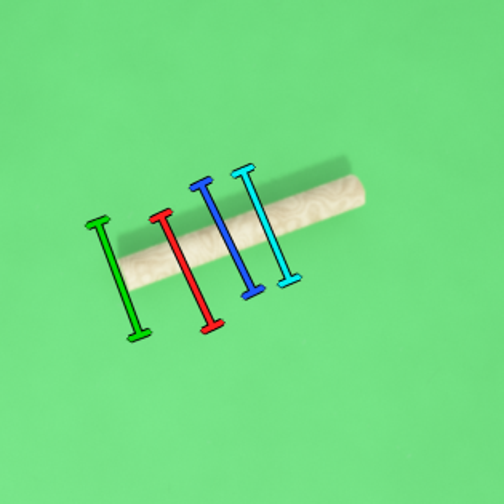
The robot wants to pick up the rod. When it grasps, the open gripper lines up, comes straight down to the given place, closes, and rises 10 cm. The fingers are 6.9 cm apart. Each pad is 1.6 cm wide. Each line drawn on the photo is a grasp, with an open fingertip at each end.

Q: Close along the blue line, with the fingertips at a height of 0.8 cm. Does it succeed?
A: Yes
